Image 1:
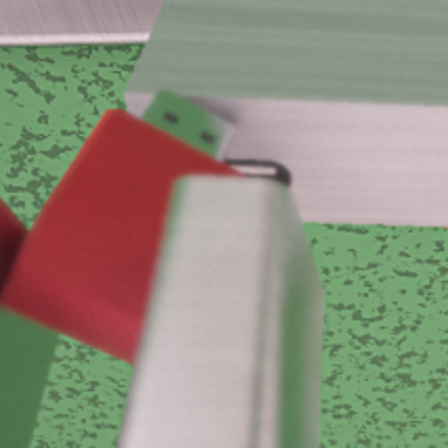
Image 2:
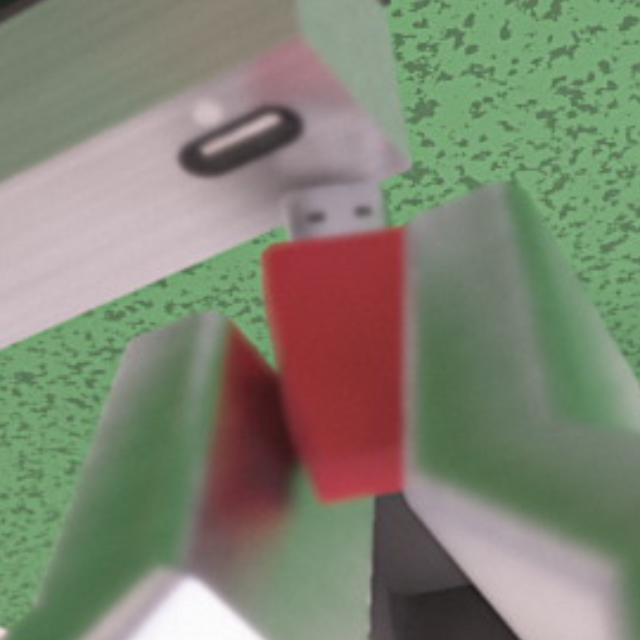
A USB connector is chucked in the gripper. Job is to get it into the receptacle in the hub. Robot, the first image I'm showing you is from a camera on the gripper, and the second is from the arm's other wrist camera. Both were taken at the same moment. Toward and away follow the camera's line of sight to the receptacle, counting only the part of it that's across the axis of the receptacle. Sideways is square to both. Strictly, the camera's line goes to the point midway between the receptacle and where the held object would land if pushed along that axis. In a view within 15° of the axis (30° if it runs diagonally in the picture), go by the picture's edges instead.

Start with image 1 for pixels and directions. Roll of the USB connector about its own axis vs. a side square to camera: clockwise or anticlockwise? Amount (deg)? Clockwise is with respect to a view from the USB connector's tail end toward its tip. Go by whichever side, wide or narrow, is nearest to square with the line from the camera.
3° clockwise
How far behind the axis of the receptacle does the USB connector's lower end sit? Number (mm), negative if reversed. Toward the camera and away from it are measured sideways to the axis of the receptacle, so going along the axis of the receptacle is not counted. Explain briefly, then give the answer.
Image 1: tip at (196, 113), receptacle at (240, 175)
Image 2: tip at (331, 194), receptacle at (240, 142)
Let g be the gap along the axis, d the offset away from image 1's camera, and s the offset to the right in image 1
s ≈ -5.7 mm
In image 1 it looks -4.7 mm out along the axis: 0.72 g + 0.69 d + 0.02 s = -4.7
In image 2 it looks 4.4 mm out along the axis: 0.74 g - 0.66 d + 0.13 s = 4.4
Solving: g = 0.5 mm, d = -7.2 mm
Final answer: -7.2
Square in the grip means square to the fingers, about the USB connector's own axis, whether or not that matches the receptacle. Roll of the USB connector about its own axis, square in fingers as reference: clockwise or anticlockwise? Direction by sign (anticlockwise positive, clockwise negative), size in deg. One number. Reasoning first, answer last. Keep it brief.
Across its tip, its midline runs from (156, 91) to (235, 134)
Square in the fingers, that would run from (154, 108) to (239, 118)
So it's rolled about 32° clockwise
Final answer: -32
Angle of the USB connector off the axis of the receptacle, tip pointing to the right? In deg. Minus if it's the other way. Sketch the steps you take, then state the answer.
Tip at (196, 113)
20 mm back along its center line: (111, 268)
If it were straight, that would be at (139, 272)
The difference has a component of 28.5 px to the left
At about 13.13 px/mm, that's 28.5 / 13.13 = 2.2 mm
Its tail end leans asin(2.2 / 20) = 6° that way, so its tip points to the right
Final answer: 6
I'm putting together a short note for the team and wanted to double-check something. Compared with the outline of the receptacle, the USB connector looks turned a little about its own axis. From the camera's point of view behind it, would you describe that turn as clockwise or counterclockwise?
Clockwise
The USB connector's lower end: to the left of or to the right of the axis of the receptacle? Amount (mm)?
5.7 mm left
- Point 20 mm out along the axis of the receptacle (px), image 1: (194, 332)
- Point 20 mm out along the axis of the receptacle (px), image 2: (255, 369)
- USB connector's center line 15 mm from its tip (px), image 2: (371, 344)
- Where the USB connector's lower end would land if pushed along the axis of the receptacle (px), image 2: (330, 188)
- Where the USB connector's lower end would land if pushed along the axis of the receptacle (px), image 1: (198, 109)
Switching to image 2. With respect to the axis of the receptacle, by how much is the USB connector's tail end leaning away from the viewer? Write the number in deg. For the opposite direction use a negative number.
-2
